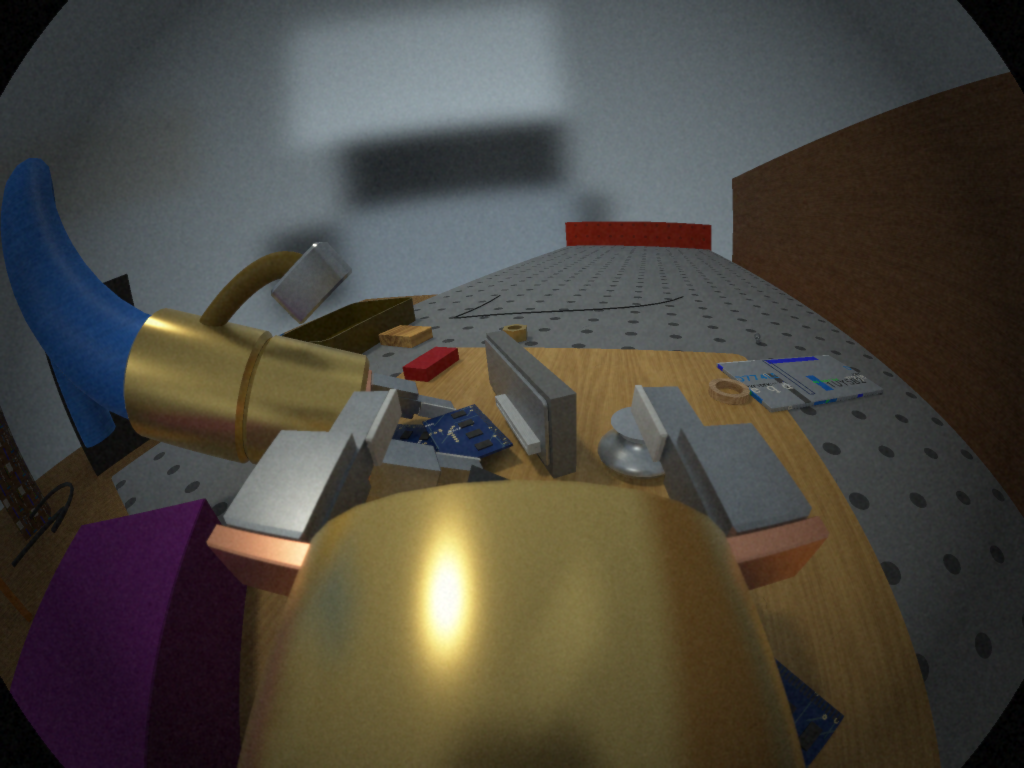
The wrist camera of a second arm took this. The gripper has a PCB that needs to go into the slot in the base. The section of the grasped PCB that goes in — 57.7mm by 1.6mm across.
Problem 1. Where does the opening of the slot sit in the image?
(509, 422)
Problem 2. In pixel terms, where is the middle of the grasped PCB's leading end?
(492, 422)
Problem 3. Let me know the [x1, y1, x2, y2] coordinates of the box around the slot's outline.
[496, 400, 526, 449]
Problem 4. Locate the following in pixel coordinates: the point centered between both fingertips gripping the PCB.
(465, 438)
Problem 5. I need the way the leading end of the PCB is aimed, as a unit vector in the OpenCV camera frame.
[0.88, -0.29, 0.37]
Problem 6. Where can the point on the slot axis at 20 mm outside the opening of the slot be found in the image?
(477, 430)
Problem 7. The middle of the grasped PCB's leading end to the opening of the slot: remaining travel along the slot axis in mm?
8 mm
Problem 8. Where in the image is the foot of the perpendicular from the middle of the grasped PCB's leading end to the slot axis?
(496, 425)
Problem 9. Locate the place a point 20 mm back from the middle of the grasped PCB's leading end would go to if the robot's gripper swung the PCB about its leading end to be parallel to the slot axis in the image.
(460, 430)
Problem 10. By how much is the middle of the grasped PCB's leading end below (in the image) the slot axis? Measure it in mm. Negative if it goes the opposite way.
-2
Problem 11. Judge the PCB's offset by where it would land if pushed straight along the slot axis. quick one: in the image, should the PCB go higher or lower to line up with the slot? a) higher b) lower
b
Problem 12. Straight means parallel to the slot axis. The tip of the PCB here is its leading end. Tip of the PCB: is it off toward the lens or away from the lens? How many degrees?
Away from the lens, 7°
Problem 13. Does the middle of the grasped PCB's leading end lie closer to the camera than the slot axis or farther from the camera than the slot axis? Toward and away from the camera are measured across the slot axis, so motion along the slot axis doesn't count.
farther
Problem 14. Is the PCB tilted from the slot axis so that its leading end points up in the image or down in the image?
up
